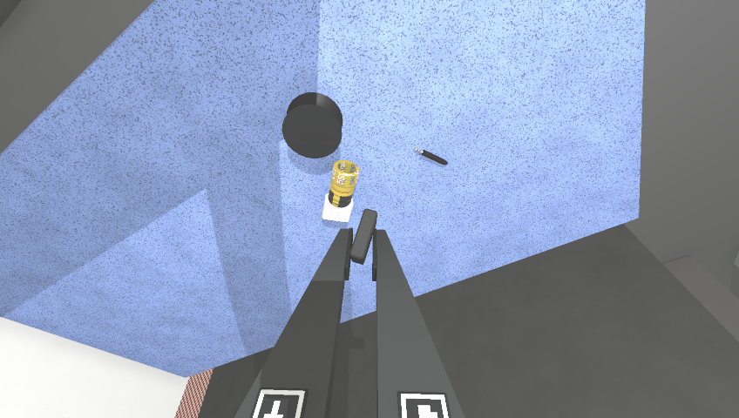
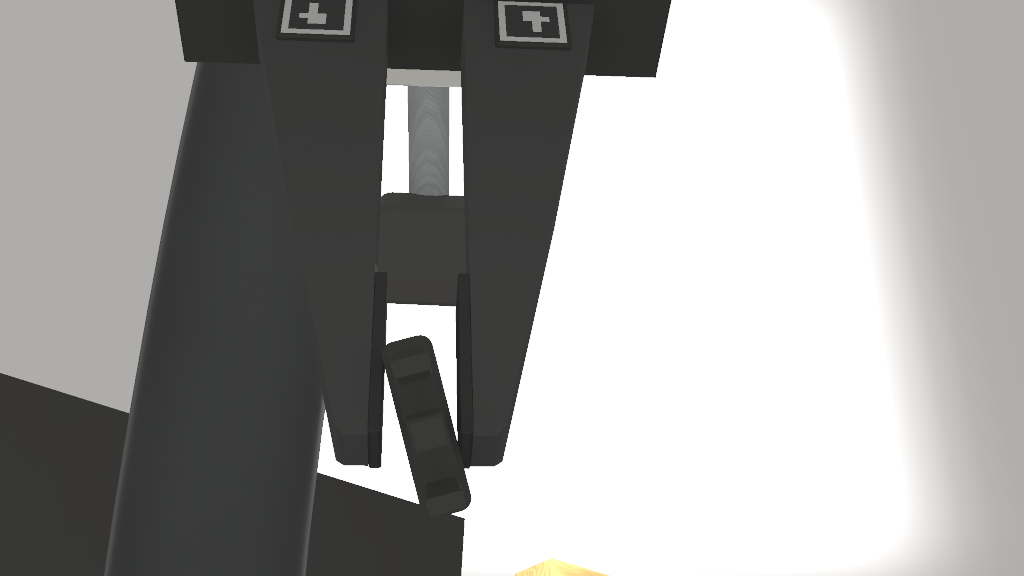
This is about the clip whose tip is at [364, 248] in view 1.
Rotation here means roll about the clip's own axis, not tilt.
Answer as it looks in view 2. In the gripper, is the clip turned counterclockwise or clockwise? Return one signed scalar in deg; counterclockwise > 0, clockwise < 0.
15
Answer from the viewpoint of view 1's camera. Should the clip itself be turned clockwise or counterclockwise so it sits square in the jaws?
Counterclockwise
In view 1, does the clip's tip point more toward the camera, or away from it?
Away
